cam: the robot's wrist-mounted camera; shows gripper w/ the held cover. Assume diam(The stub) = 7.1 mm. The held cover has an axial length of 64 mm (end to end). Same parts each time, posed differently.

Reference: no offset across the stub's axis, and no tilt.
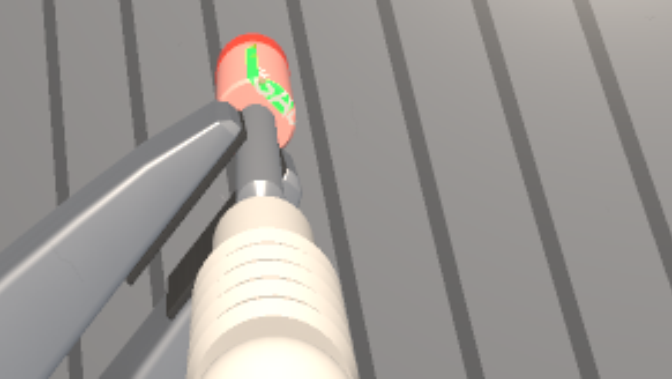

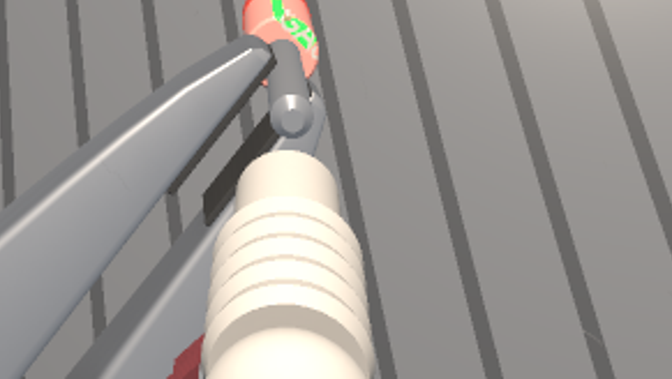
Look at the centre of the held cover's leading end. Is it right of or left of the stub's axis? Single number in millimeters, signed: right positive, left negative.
-2
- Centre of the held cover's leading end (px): [287, 196]
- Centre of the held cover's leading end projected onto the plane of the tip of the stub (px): [277, 121]

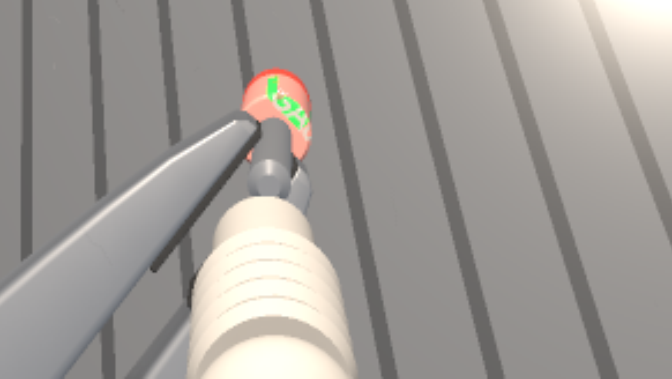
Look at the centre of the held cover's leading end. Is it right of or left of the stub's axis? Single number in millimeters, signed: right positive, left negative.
0
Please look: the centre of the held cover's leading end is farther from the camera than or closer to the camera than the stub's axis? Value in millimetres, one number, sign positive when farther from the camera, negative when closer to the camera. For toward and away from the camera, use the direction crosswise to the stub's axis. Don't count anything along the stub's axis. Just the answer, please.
0
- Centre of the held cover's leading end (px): [263, 247]
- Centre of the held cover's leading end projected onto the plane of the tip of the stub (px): [269, 187]

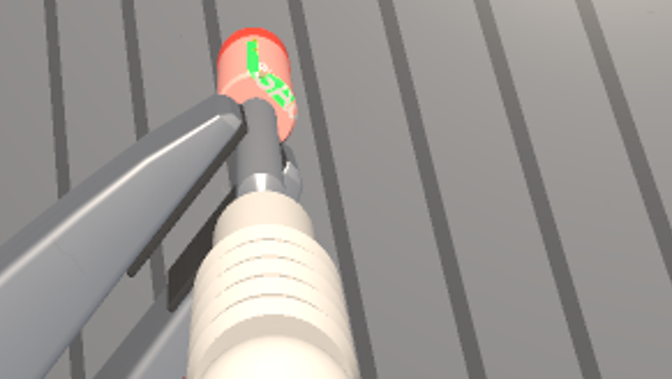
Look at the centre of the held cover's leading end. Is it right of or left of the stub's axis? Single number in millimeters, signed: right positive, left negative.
0
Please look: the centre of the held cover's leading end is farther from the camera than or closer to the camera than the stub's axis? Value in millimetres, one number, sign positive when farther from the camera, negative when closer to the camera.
0
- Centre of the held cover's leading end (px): [264, 241]
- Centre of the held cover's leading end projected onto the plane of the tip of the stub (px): [261, 204]

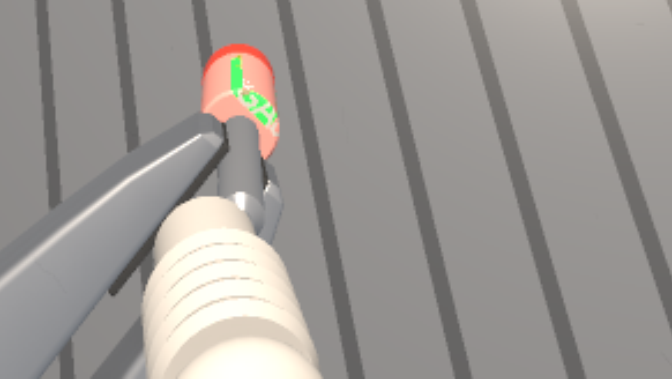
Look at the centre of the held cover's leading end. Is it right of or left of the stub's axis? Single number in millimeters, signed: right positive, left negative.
-5
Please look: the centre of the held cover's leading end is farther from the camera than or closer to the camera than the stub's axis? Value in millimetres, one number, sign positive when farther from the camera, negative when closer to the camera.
-3
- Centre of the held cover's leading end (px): [205, 247]
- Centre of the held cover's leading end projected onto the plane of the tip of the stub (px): [207, 204]

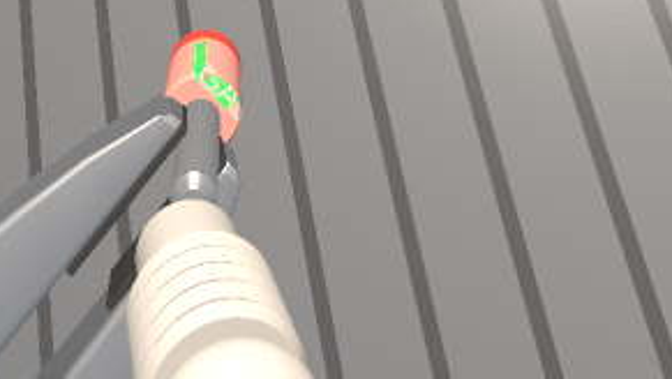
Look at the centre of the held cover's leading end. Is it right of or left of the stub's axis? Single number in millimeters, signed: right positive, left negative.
0
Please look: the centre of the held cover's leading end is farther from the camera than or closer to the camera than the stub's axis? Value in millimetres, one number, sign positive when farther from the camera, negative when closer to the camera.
0
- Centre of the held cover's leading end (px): [187, 251]
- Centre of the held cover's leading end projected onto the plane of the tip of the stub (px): [191, 202]

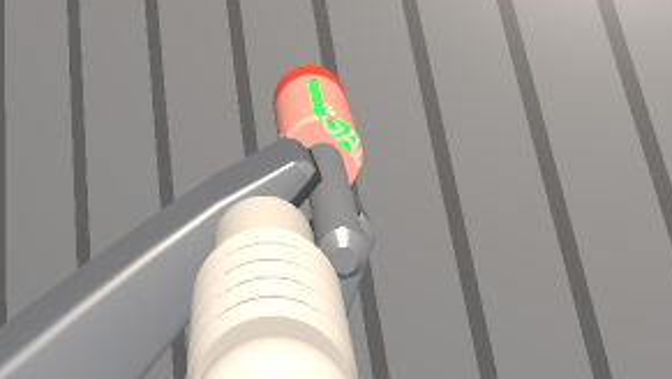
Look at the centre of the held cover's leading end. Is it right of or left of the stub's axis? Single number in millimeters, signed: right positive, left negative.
-11
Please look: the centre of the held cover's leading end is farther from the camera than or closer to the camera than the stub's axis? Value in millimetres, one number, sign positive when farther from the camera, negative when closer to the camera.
-7
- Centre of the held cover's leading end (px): [263, 247]
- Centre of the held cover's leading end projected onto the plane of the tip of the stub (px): [261, 219]
